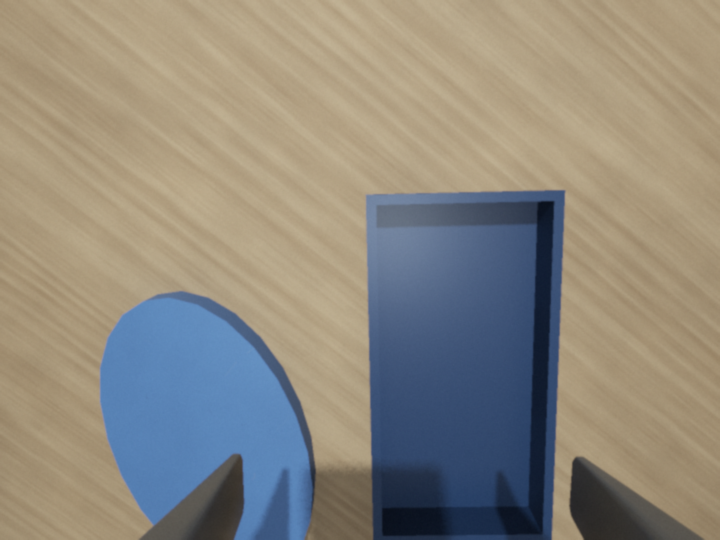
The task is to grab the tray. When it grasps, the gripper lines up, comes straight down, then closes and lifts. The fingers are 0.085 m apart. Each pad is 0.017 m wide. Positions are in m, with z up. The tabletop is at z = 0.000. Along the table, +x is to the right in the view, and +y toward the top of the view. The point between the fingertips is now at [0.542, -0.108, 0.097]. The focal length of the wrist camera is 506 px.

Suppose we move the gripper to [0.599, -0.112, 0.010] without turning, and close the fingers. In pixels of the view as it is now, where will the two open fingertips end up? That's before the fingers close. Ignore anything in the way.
[425, 375] and [624, 376]

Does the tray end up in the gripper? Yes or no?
Yes
